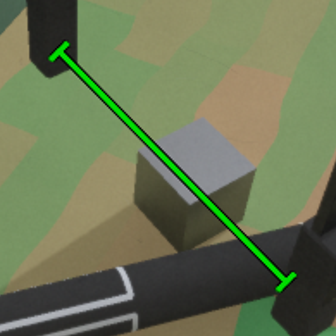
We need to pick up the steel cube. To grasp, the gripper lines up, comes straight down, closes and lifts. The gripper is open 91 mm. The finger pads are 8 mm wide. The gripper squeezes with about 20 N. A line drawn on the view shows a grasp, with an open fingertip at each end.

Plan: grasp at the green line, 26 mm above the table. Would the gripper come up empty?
Yes
